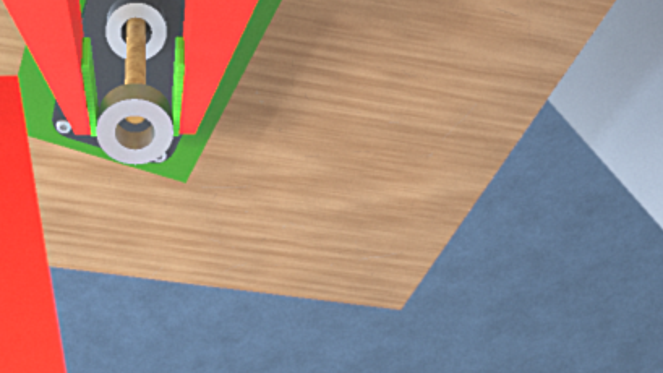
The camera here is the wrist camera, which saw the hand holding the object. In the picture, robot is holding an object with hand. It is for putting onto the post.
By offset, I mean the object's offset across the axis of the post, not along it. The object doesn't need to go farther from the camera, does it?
Yes, it does.
